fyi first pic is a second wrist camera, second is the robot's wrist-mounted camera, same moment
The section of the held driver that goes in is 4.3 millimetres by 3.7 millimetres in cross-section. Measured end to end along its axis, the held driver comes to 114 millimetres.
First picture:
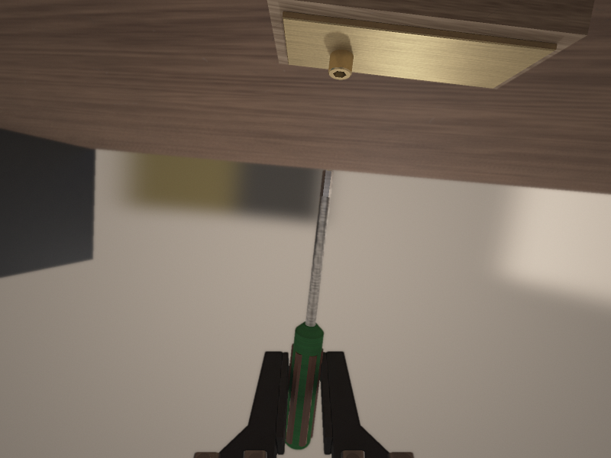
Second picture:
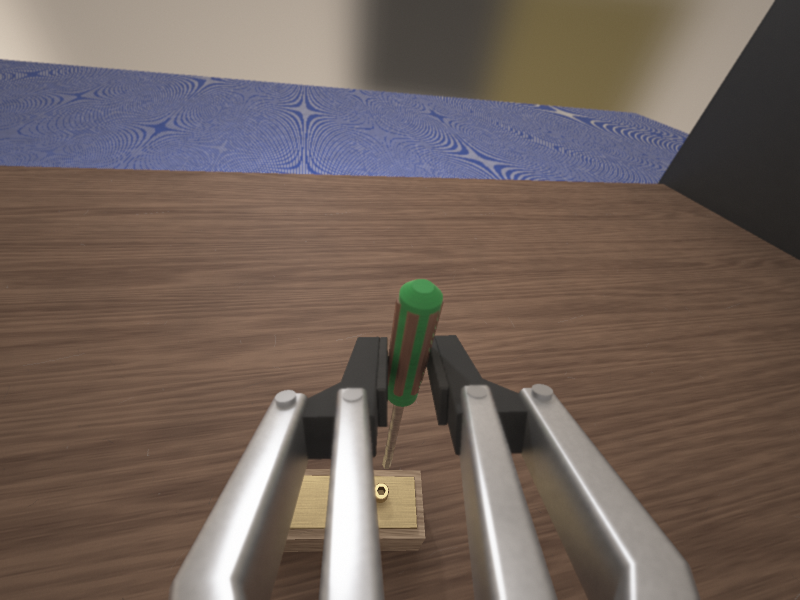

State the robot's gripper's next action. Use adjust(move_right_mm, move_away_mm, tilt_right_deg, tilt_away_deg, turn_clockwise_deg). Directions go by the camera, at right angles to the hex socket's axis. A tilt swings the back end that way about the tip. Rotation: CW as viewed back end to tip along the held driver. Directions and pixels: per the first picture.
adjust(0.0, -0.1, 0, 0, 0)
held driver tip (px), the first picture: (328, 170)
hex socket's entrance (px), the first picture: (339, 74)
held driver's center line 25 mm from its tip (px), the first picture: (320, 235)
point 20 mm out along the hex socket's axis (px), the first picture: (333, 130)
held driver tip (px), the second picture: (386, 465)
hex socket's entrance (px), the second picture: (381, 490)
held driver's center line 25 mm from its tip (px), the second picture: (391, 441)
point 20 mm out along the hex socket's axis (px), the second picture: (384, 476)
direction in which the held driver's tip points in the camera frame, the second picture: [-0.11, 0.74, 0.66]
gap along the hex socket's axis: 35 mm
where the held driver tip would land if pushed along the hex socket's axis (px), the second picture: (381, 490)
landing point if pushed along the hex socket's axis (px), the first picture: (339, 74)

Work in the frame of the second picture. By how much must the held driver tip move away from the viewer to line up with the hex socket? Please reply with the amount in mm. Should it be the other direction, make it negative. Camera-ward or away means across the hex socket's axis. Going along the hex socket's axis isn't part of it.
0
